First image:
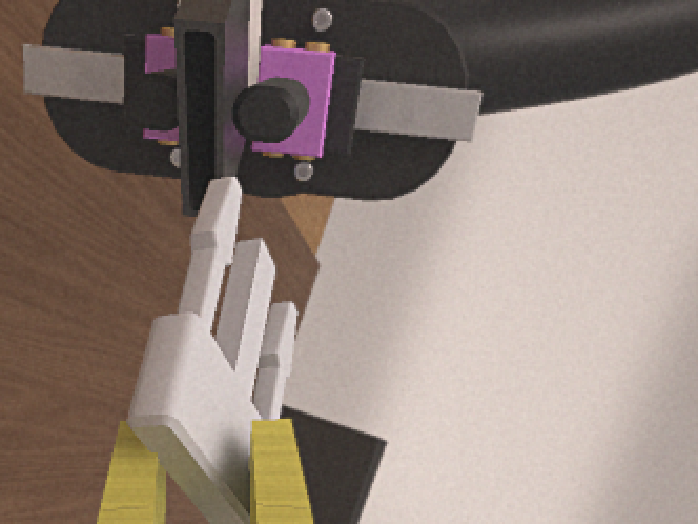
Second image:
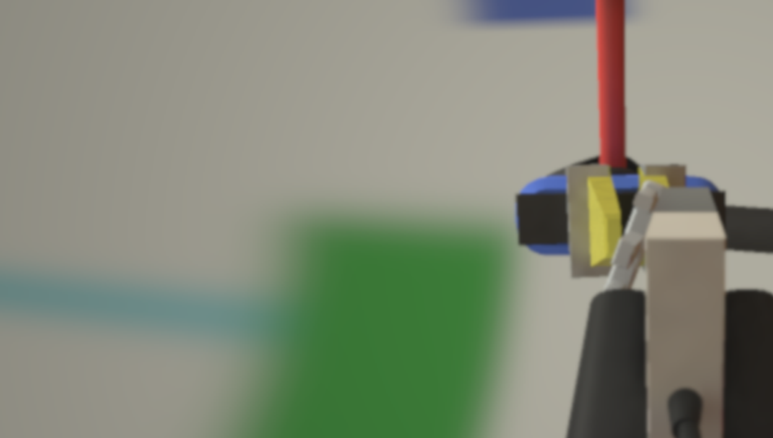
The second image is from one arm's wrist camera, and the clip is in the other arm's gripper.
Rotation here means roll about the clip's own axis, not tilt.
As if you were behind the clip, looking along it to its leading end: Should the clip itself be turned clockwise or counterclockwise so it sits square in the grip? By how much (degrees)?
clockwise, 22°
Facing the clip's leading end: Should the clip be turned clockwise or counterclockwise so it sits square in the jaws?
counterclockwise
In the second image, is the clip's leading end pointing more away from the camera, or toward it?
toward
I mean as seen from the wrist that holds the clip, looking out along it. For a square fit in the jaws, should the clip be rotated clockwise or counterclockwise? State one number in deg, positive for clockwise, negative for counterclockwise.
22
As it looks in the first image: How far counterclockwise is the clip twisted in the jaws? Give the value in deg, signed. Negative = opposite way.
22
